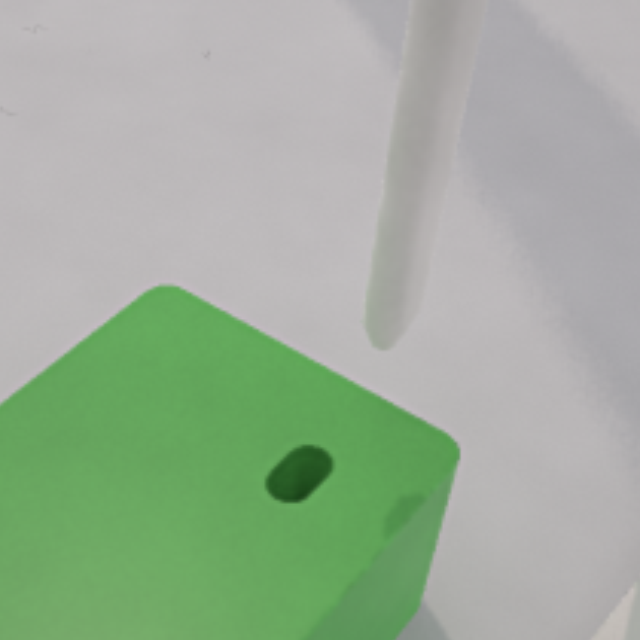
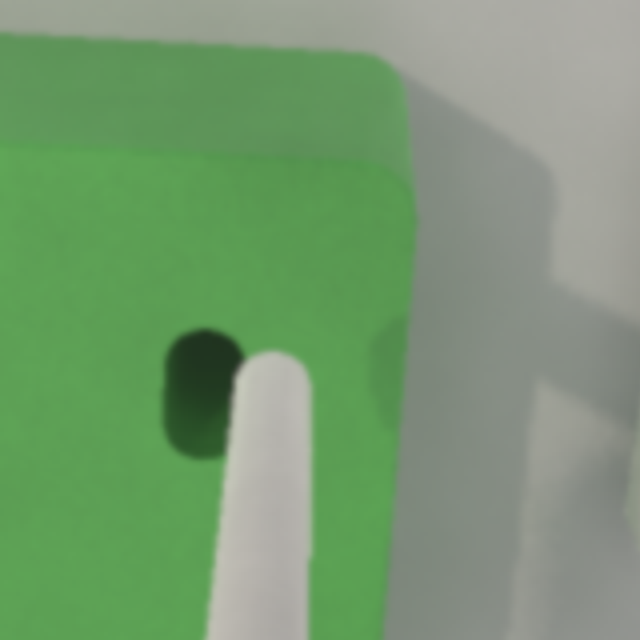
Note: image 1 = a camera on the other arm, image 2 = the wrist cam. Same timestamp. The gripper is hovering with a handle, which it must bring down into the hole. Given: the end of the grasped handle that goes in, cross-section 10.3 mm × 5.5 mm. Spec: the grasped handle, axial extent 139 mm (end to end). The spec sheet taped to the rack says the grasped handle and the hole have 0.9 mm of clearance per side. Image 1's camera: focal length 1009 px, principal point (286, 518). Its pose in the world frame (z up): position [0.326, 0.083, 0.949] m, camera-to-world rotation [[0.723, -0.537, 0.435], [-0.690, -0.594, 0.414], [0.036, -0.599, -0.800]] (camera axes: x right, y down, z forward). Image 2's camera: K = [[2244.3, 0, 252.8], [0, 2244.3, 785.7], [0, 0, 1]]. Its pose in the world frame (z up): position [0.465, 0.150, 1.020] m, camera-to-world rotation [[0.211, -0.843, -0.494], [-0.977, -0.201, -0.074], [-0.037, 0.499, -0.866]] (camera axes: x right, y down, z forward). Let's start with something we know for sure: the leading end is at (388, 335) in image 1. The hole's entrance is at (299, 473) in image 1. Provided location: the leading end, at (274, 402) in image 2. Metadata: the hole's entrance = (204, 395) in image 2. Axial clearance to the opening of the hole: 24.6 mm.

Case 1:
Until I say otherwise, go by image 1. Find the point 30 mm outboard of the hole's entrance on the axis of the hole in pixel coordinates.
(311, 319)
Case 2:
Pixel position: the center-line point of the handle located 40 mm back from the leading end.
(444, 27)
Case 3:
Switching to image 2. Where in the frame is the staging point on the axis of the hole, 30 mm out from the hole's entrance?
(182, 534)
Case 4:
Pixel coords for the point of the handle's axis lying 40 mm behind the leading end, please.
(260, 618)
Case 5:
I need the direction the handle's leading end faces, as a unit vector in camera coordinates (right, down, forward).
[0.03, -0.47, 0.88]
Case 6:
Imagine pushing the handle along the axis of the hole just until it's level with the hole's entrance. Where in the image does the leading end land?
(282, 300)
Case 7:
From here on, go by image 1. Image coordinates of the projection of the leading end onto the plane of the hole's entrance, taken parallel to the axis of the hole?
(369, 458)
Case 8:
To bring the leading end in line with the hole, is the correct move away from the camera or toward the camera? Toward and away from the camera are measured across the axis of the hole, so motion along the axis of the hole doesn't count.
Toward
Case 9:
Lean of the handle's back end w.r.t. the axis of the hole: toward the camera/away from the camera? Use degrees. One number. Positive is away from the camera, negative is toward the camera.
1.4
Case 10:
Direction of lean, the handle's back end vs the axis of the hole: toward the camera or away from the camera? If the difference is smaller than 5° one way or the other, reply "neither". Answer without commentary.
neither
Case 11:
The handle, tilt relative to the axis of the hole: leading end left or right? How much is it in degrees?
Left, 1.2°
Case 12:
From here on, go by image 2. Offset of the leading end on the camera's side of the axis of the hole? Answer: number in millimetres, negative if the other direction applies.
9.3
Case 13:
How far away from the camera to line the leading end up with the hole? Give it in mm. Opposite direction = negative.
9.3
